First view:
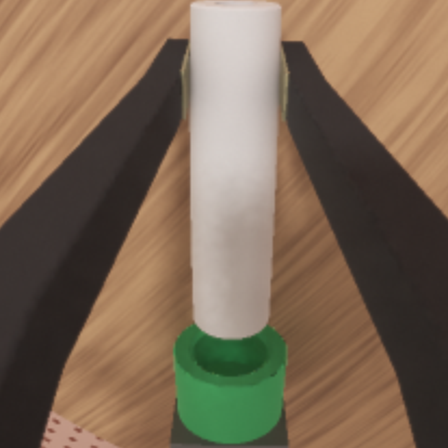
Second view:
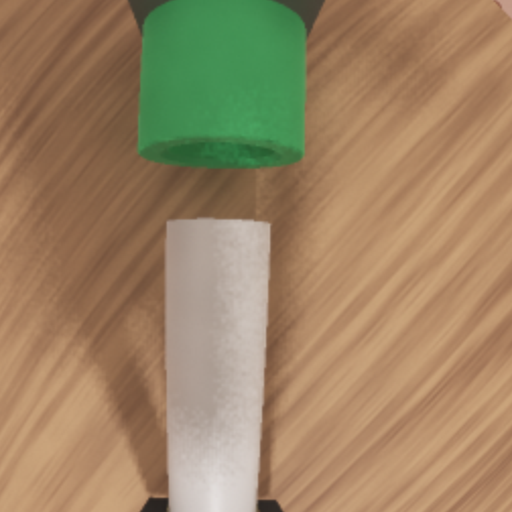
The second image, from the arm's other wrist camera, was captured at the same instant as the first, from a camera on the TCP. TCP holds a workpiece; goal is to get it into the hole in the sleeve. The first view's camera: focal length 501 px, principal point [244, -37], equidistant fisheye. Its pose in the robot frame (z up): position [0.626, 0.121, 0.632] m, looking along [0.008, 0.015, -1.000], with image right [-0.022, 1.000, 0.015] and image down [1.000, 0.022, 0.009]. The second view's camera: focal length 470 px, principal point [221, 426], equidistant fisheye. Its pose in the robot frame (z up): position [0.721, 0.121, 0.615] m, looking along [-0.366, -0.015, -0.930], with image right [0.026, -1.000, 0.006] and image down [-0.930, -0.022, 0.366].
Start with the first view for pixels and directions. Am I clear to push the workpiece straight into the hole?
Yes. It's lined up and straight, so slide it straight in.
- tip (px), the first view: [231, 315]
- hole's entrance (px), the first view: [230, 348]
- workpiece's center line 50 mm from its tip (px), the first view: [233, 164]
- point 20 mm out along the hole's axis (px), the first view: [231, 301]
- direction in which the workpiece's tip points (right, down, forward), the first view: [-0.02, 1.00, 0.01]
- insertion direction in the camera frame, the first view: [-0.02, 1.00, 0.01]
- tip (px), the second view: [218, 222]
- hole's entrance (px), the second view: [220, 155]
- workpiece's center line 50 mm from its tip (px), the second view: [213, 445]
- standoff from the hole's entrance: 14.5 mm
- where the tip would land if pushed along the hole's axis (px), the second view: [220, 155]
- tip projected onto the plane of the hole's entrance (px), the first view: [230, 348]
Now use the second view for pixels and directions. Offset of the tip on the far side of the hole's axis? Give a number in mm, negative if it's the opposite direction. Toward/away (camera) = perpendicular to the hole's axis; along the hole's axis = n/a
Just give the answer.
0.1
